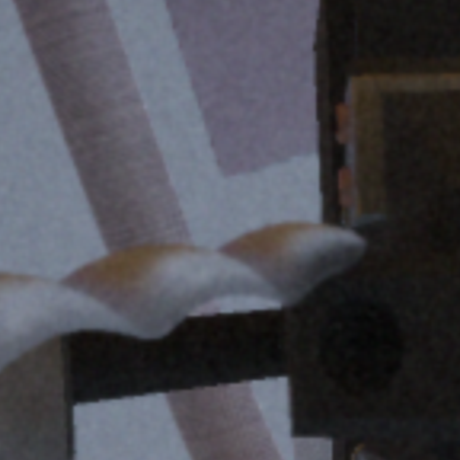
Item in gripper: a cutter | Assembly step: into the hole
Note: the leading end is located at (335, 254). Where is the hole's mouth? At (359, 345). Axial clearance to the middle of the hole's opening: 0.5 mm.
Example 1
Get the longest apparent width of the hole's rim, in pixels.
101
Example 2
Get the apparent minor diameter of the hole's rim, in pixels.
85
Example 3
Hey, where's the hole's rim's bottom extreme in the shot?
(360, 396)
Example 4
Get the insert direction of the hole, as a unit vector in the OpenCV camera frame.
[0.49, -0.14, 0.86]
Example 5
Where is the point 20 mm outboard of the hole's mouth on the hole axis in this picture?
(240, 354)
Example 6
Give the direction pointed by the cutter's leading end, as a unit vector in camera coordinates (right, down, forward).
[0.51, -0.27, 0.82]
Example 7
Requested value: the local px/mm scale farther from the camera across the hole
8.4
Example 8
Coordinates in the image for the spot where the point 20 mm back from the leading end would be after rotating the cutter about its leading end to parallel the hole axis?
(212, 250)
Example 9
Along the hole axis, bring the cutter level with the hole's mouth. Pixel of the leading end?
(337, 254)
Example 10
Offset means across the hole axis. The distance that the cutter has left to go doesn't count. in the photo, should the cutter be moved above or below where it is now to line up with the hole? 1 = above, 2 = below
2
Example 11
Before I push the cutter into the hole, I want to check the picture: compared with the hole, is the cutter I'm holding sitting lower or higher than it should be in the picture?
higher
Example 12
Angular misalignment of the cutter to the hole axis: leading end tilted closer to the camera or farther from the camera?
Closer
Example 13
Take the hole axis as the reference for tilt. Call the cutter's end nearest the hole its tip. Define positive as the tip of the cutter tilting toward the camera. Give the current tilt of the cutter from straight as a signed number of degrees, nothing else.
2
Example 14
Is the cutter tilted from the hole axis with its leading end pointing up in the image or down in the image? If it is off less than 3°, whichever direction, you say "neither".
Up
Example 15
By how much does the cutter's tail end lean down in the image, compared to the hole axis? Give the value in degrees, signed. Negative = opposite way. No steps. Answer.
+7
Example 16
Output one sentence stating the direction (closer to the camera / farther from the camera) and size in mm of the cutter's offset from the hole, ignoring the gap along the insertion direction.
The cutter is 2.3 mm farther from the camera.
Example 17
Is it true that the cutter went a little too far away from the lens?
Yes
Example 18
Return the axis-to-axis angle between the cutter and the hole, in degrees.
8
